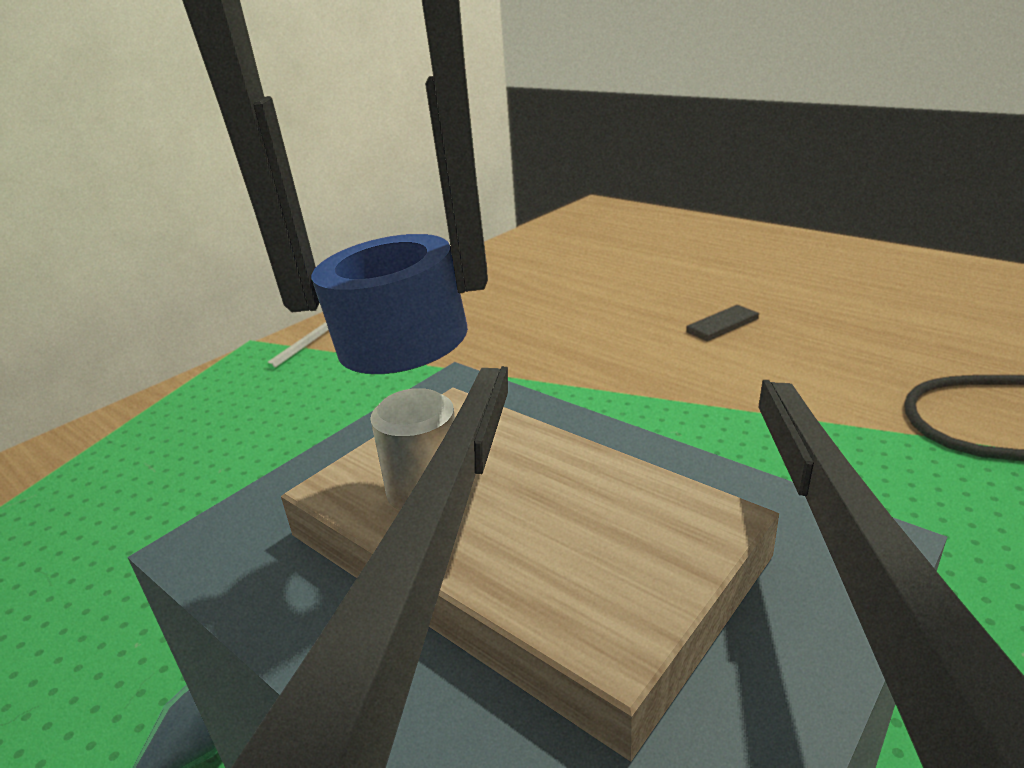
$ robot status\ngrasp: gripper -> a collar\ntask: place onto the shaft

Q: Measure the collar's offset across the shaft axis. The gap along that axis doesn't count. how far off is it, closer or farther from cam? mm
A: farther, 3.6 mm
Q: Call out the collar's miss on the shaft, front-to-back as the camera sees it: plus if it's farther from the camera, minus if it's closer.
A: +3.6 mm
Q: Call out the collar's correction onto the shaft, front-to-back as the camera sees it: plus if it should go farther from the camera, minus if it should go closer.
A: -3.6 mm
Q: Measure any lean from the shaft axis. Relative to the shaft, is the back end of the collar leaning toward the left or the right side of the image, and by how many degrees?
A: Toward the left side, 5.2 degrees
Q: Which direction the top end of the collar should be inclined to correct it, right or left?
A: It should be inclined to the right.
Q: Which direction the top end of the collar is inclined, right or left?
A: It is inclined to the left.
